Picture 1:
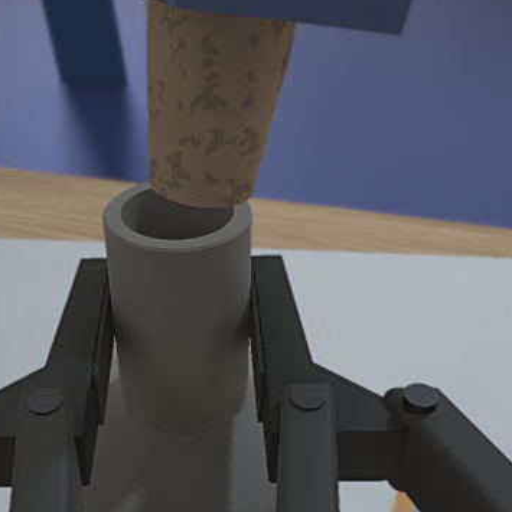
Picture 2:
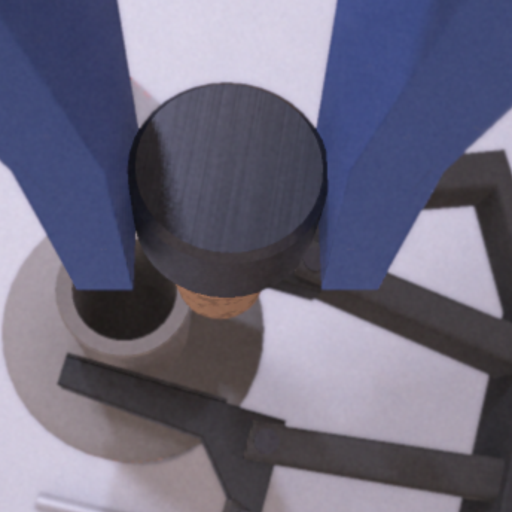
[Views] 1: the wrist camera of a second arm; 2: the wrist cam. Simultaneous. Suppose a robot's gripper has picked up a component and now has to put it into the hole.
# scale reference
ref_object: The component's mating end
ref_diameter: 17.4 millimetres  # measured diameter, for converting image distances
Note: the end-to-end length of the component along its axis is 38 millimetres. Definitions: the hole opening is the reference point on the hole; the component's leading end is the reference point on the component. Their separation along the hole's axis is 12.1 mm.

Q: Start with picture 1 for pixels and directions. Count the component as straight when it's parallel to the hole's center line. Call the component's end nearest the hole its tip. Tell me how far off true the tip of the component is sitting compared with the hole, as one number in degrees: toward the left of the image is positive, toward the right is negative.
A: 8°
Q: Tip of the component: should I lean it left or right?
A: Right.
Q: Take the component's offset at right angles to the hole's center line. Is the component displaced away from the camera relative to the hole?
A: No
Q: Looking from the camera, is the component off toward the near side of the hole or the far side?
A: Near side
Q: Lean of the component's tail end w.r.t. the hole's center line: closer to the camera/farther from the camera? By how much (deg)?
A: farther, 3°
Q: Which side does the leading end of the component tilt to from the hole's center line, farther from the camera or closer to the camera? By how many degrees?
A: closer, 3°
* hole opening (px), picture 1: (177, 210)
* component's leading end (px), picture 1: (201, 185)
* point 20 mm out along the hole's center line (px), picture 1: (172, 86)
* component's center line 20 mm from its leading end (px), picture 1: (220, 29)
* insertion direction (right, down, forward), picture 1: [0.02, 0.81, 0.58]
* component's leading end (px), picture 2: (219, 277)
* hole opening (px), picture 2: (124, 289)
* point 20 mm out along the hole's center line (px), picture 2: (118, 262)
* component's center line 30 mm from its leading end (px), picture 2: (226, 194)
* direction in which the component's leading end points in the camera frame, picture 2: [-0.04, 0.33, 0.94]
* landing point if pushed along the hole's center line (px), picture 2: (215, 292)
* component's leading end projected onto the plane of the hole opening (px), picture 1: (202, 262)
